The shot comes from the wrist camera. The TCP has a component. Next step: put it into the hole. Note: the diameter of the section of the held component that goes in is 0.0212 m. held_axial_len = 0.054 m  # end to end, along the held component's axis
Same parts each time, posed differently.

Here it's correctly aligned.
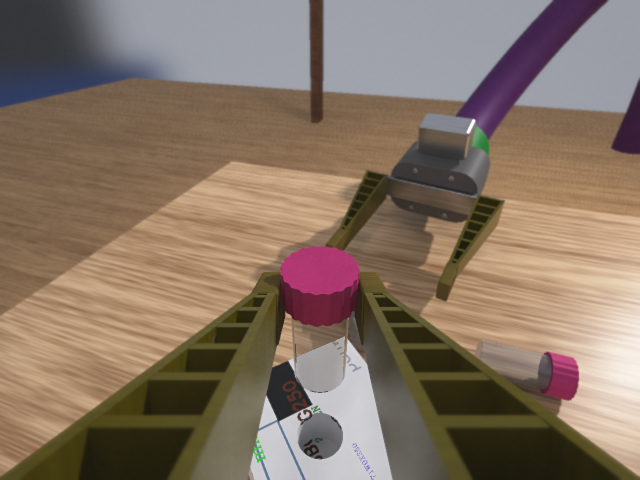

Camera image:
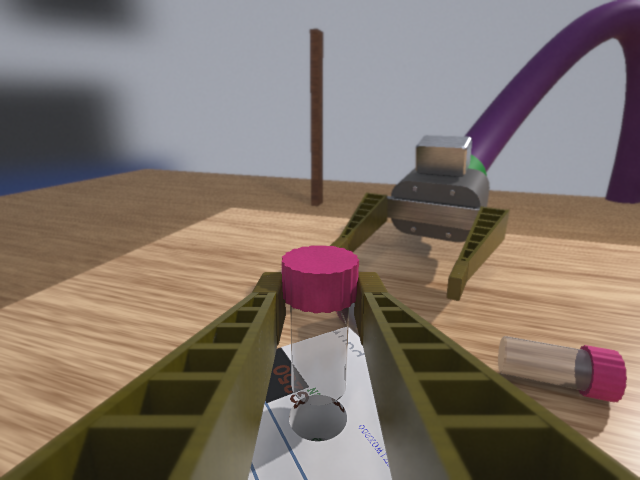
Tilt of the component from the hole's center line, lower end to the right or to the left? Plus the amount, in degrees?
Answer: 0.5° left
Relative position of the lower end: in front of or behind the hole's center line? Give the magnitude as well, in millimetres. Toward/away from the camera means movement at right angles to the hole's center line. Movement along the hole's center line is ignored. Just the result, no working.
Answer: 3.9 mm behind
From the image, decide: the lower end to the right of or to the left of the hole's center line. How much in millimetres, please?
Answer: 0.4 mm right
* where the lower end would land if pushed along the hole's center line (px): (318, 408)

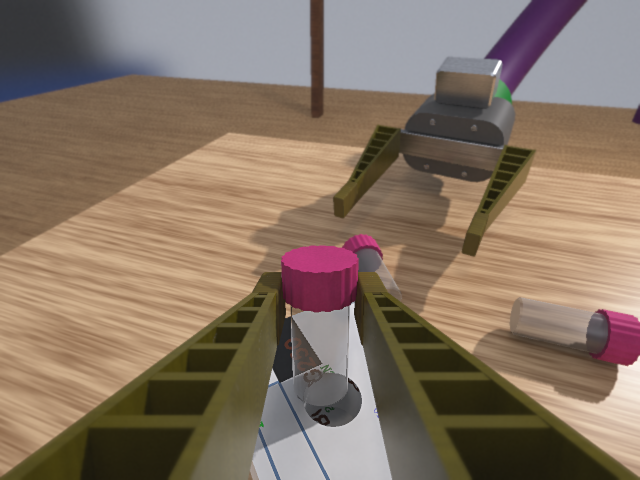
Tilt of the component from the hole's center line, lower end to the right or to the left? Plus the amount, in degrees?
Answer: 0.8° right
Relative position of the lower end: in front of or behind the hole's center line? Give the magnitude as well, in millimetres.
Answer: 2.5 mm behind
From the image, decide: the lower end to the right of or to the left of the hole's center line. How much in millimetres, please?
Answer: 4.6 mm left
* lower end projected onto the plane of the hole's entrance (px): (320, 391)
